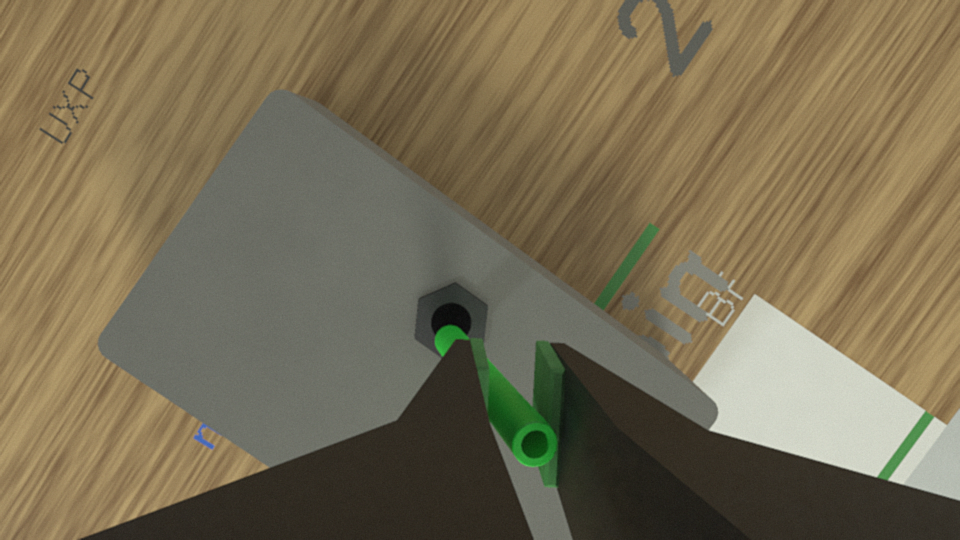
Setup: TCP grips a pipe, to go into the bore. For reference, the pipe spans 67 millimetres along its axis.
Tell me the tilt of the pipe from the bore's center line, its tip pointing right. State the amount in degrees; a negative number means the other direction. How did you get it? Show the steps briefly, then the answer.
Tip at [449, 340]
50 mm back along its center line: [505, 408]
If it were straight, that would be at [454, 411]
The difference has a component of 51.8 px right
At about 6.69 px/mm, that's 51.8 / 6.69 = 7.7 mm
Its back end leans asin(7.7 / 50) = 9° that way, so its tip points left
Final answer: -9
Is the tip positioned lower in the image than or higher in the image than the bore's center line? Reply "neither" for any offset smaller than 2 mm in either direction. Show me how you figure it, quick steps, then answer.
Tip at [449, 340], bore at [451, 322]
Gap along the axis ≈ 4.0 mm
Pushed straight in, it lands at [449, 336]
Its miss has a component of 13.7 px down in the image
Scale that way ≈ 4.73 px/mm
Offset = 13.7 / 4.73 = 2.9 mm
Final answer: lower
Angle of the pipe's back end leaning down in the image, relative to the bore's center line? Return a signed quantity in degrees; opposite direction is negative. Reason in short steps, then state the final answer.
Tip at [449, 340]
50 mm back along its center line: [505, 408]
If it were straight, that would be at [454, 411]
The difference has a component of 1.1 px up in the image
At about 6.5 px/mm, that's 1.1 / 6.5 = 0.2 mm
Its back end leans asin(0.2 / 50) = 0° that way
Final answer: 0
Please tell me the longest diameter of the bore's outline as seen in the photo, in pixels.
41
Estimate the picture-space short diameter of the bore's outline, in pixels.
40
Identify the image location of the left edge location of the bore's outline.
[430, 322]
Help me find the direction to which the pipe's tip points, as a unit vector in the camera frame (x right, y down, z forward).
[-0.20, -0.13, 0.97]
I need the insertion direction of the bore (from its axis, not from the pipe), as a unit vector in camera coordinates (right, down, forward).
[-0.05, -0.13, 0.99]
